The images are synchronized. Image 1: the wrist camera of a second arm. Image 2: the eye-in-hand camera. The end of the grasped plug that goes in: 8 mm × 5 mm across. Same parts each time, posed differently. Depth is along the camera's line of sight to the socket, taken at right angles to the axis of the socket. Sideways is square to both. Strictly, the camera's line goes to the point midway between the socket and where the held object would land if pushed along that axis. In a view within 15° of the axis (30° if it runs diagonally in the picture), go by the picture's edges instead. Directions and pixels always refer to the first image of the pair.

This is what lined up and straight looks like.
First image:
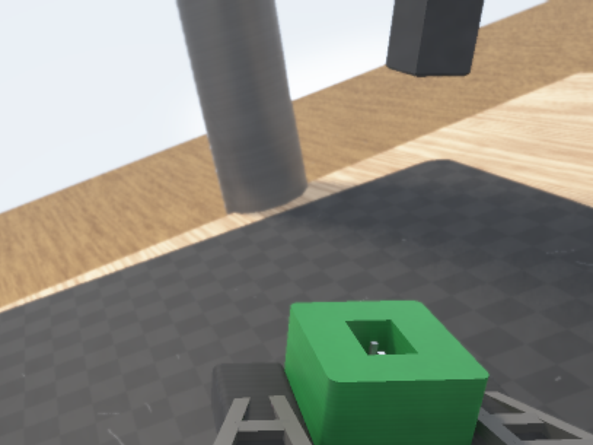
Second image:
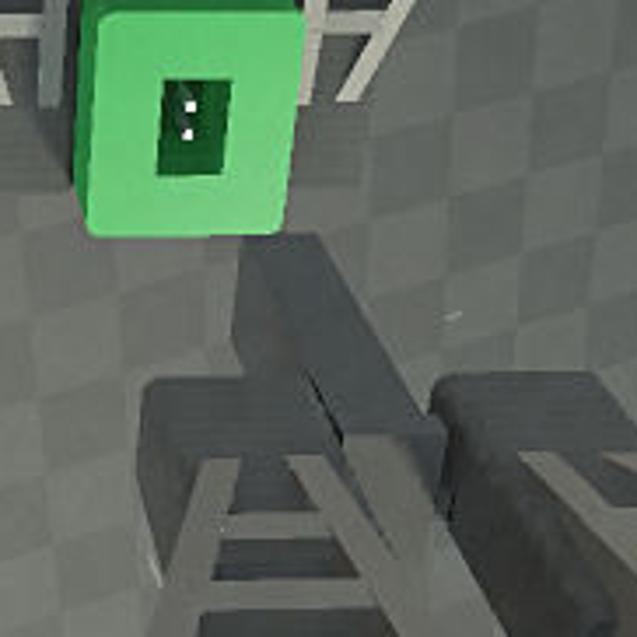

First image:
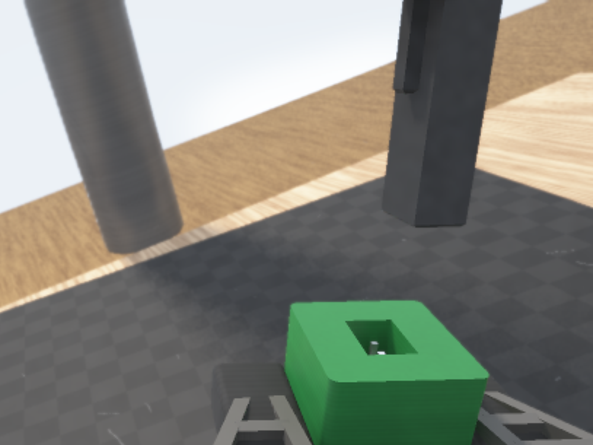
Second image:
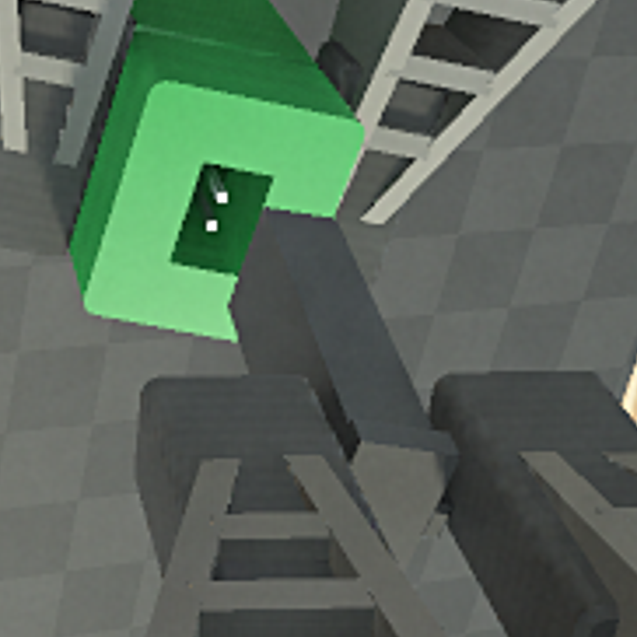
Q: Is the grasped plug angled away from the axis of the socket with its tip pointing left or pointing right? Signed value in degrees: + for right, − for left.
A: 2
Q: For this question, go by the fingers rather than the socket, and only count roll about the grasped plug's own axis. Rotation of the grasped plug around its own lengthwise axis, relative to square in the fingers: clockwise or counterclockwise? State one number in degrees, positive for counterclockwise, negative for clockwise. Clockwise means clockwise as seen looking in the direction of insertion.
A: -11
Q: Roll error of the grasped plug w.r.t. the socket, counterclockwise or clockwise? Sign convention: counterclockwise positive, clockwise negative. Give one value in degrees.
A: 2
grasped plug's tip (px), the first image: (420, 219)
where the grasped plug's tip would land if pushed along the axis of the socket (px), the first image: (396, 353)
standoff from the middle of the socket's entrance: 15.1 mm
